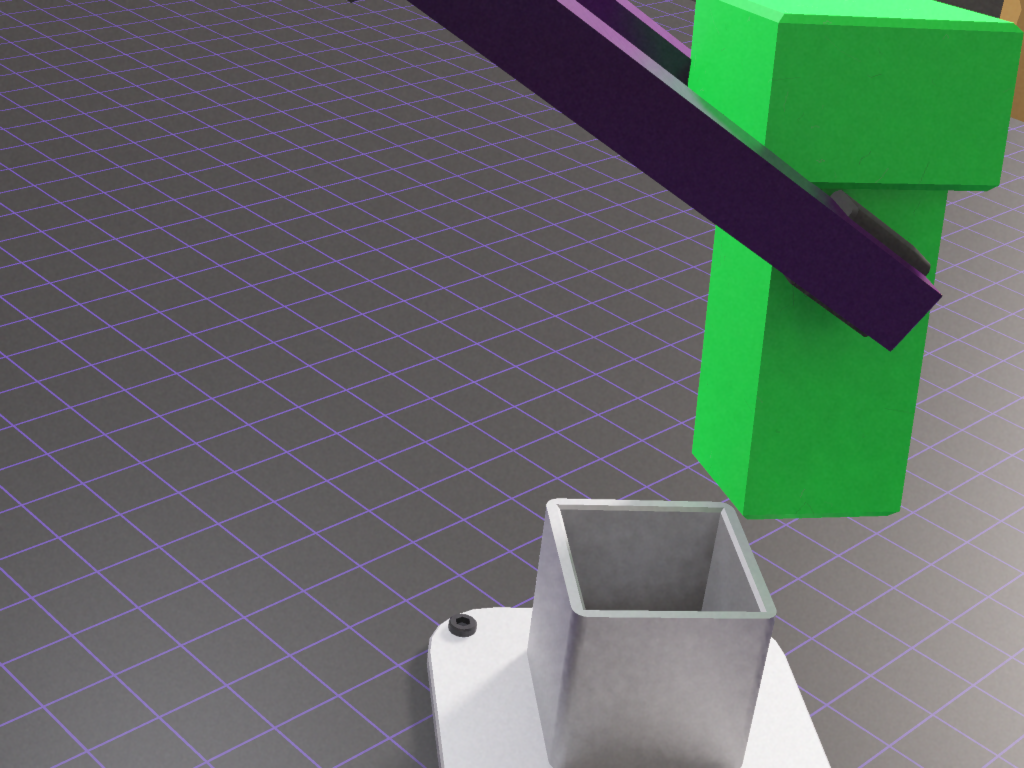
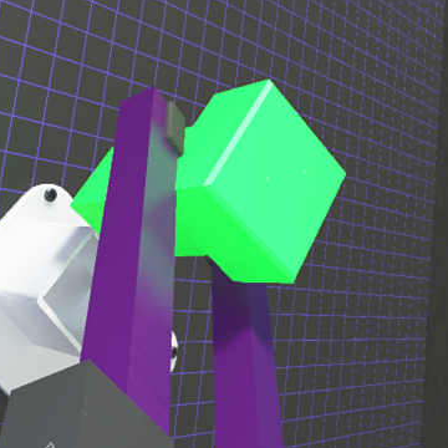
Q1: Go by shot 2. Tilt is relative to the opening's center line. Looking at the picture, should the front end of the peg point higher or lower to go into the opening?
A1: higher
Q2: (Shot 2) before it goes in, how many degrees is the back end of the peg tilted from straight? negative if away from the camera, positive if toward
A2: +9°
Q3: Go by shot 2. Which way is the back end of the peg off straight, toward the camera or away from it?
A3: Toward the camera, by 9°.
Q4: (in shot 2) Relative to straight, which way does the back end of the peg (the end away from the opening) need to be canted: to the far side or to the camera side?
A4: Far side
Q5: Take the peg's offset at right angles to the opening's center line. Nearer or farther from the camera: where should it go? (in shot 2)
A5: nearer
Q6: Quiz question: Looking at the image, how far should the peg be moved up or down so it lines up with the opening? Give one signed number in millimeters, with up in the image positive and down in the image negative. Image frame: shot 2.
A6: -26.1 mm
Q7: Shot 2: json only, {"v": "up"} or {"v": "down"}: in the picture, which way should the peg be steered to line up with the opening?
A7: {"v": "down"}
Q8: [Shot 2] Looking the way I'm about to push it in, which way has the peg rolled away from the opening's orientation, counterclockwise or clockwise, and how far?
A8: Counterclockwise, 4°.
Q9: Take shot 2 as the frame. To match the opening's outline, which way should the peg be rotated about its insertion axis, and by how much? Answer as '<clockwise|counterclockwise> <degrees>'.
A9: clockwise 4
